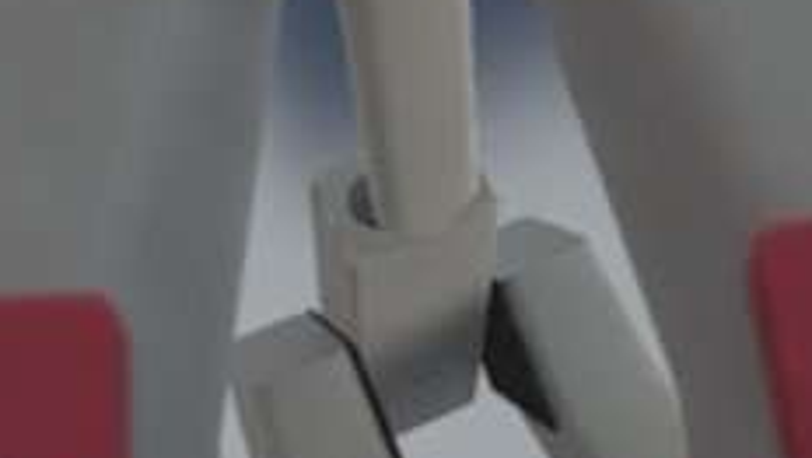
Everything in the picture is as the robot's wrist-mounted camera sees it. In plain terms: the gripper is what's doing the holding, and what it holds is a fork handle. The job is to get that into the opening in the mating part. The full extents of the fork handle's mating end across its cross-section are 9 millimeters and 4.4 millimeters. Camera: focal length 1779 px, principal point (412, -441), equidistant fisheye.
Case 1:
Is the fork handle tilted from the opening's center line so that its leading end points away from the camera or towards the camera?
Away

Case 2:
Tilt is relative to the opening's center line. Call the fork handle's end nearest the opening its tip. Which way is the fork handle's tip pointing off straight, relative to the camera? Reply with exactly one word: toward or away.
away

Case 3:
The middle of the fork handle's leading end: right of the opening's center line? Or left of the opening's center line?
Right

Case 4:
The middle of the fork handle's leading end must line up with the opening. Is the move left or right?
Left

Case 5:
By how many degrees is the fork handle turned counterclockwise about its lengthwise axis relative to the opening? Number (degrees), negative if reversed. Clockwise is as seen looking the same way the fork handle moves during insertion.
+3

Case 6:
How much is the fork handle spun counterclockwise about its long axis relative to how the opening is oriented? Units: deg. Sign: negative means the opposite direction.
+3

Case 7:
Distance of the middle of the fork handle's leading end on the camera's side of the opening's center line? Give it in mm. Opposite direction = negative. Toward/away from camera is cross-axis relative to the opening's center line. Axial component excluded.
+3.9

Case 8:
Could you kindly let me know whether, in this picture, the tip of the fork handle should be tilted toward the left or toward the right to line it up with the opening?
The tip should be tilted toward the left.

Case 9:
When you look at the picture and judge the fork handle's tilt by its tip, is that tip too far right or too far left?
The tip is too far right.
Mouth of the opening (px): (404, 189)
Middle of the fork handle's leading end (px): (427, 215)
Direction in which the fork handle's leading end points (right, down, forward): [0.05, 0.71, 0.70]
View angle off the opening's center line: 27 degrees
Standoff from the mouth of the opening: 3.0 mm
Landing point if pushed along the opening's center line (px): (426, 230)
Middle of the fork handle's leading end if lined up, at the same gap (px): (404, 173)
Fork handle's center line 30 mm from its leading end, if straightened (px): (435, 29)
